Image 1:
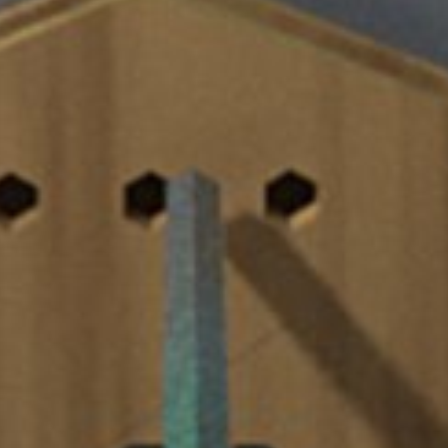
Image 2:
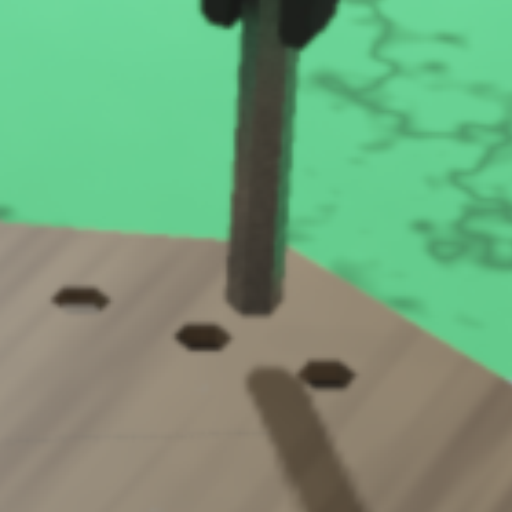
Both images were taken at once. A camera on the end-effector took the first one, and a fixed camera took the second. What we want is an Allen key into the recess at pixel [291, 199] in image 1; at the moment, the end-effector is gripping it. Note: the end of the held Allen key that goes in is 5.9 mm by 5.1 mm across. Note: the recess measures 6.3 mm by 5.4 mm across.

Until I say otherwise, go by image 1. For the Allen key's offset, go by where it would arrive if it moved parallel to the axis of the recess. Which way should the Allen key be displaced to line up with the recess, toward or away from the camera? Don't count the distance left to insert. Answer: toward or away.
away

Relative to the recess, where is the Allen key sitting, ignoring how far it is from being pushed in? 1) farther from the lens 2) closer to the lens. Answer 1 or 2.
2

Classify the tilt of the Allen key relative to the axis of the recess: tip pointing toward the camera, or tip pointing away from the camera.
toward

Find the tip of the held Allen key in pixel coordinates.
(193, 195)

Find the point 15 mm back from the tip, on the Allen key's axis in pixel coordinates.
(194, 300)

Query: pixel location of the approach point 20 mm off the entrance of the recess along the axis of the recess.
(304, 328)

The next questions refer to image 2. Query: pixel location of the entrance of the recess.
(326, 374)

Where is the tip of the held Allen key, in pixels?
(253, 304)

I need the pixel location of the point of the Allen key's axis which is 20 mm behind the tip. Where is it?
(264, 139)

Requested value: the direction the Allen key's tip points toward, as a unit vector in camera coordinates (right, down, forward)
[-0.09, 0.83, 0.55]

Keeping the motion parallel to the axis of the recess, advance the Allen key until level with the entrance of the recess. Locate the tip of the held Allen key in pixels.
(251, 336)

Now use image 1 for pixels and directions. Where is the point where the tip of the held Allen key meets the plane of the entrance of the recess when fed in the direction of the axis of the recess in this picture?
(193, 174)
